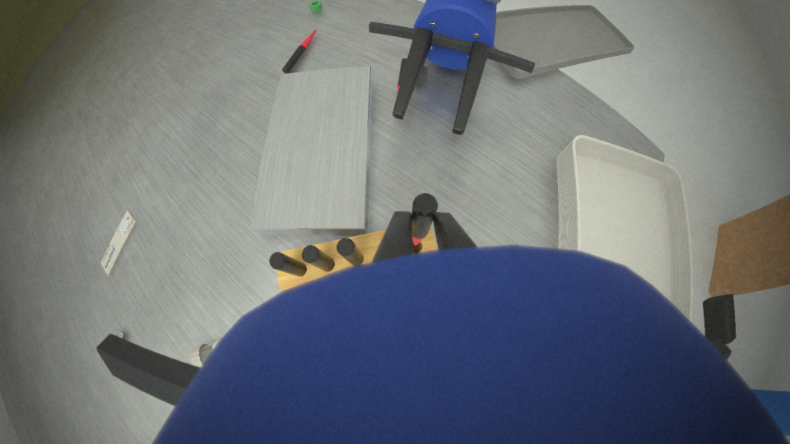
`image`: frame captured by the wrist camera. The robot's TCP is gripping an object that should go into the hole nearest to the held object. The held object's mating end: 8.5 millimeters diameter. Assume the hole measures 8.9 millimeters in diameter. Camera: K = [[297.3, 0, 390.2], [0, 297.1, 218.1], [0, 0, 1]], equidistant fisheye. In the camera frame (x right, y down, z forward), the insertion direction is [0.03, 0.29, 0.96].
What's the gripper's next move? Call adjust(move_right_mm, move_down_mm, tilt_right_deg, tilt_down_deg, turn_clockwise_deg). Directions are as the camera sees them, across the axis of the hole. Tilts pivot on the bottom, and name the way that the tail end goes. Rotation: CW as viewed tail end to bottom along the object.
adjust(-0.1, -0.1, 0, 0, 0)
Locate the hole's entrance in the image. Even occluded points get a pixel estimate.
(415, 246)
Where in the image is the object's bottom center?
(415, 244)
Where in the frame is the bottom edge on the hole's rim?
(415, 253)
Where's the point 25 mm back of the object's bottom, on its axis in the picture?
(418, 233)
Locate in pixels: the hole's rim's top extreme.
(414, 238)
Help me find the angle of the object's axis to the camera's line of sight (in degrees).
12°
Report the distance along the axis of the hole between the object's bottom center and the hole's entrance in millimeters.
Hard to tell when looking along the axis: roughly 0 to 12 mm. A side view would settle it.
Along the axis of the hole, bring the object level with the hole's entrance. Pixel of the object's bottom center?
(415, 246)
